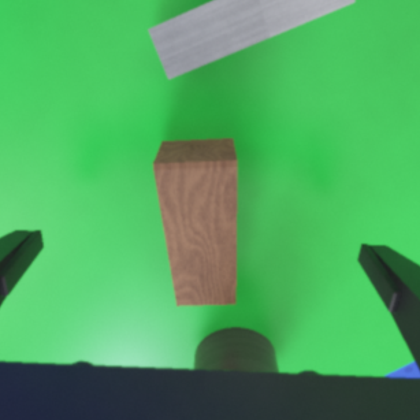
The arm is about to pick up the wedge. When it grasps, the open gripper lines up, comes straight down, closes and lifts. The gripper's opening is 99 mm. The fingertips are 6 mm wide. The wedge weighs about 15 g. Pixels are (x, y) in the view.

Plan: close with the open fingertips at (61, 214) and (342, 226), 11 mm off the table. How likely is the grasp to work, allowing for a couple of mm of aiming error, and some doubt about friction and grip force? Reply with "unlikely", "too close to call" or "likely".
likely
